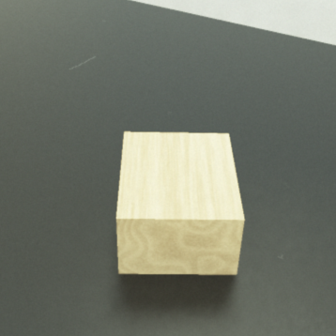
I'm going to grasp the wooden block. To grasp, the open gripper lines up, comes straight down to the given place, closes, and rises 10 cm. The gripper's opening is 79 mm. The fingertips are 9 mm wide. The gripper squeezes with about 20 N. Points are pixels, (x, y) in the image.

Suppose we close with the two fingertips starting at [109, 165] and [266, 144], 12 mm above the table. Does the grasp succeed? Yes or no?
No
